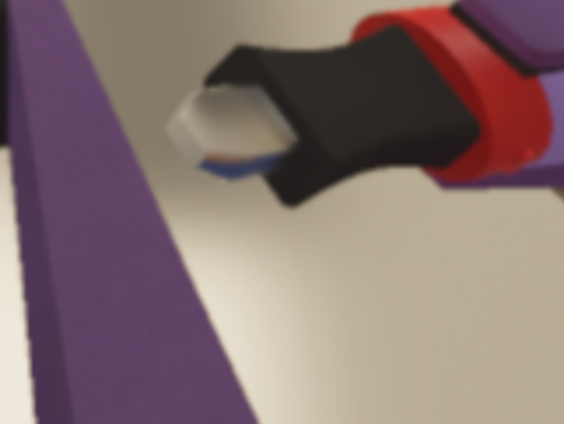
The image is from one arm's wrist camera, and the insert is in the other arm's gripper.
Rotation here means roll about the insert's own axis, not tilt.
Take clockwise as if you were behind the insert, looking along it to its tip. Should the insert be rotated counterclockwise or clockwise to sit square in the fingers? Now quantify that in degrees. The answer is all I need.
10° clockwise
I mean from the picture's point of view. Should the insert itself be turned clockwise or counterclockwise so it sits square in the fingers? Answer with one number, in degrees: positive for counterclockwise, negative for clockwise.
10
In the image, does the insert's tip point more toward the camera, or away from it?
toward
